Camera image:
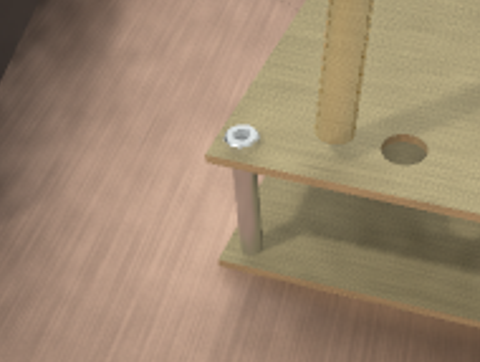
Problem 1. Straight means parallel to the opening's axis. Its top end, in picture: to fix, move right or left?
left

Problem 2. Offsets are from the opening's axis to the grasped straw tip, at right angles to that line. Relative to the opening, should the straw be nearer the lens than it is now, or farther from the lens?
Farther

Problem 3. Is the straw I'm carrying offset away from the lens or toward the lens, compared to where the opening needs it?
It's offset toward the lens.

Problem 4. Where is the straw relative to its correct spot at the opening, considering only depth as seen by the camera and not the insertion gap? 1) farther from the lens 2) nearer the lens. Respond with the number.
2

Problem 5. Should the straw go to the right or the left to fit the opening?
It should go to the right.

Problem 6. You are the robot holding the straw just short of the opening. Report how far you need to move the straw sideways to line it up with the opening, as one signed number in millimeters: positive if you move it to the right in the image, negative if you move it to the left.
+13.7 mm

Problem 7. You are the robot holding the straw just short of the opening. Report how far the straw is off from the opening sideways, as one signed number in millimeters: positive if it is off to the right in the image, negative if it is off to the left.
-13.7 mm

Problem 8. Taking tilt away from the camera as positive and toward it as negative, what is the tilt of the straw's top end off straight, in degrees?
+3°

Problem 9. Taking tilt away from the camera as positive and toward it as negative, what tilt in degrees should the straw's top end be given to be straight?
-3°
